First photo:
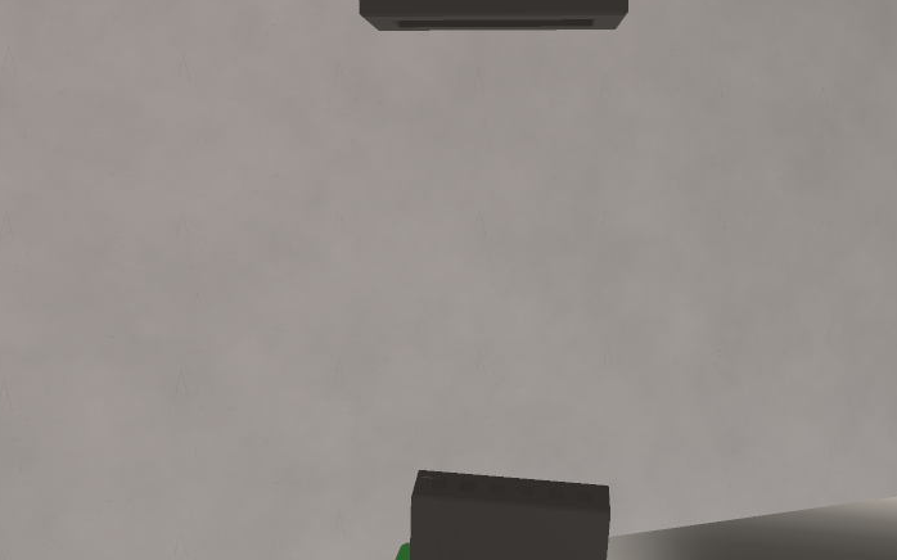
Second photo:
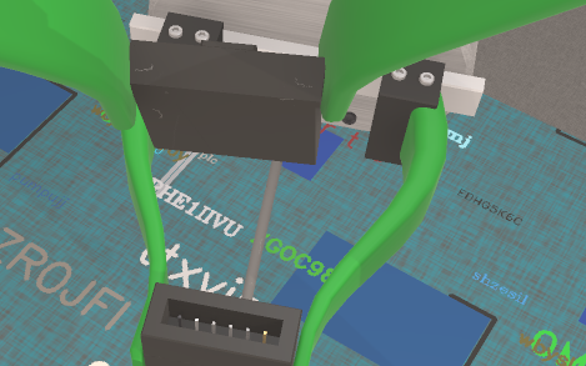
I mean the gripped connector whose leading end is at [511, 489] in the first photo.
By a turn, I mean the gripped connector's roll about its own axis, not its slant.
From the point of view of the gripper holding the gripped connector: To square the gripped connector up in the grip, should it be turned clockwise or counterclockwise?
Counterclockwise

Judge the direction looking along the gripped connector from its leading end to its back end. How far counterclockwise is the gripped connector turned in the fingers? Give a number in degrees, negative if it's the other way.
10.8

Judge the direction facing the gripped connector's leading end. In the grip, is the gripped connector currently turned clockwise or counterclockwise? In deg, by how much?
10.8 degrees counterclockwise
